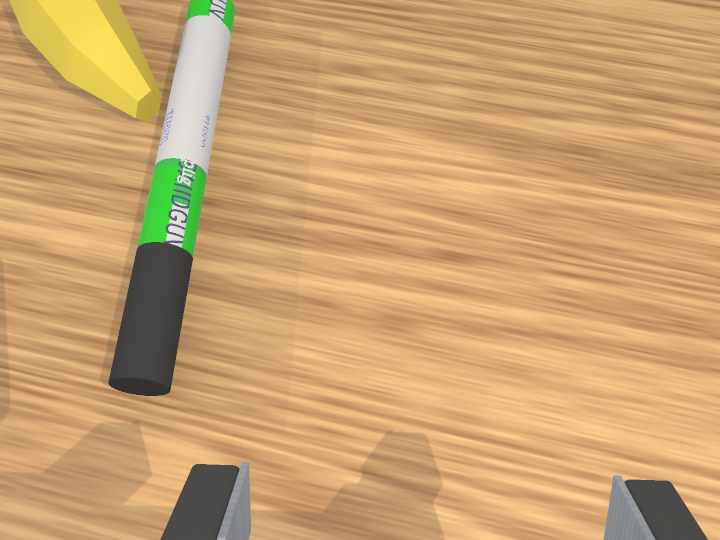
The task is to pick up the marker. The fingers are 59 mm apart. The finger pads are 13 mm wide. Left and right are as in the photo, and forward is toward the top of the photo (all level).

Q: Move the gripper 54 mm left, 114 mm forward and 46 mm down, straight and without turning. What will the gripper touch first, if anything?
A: Nothing

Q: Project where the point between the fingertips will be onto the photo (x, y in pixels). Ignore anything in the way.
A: (215, 126)
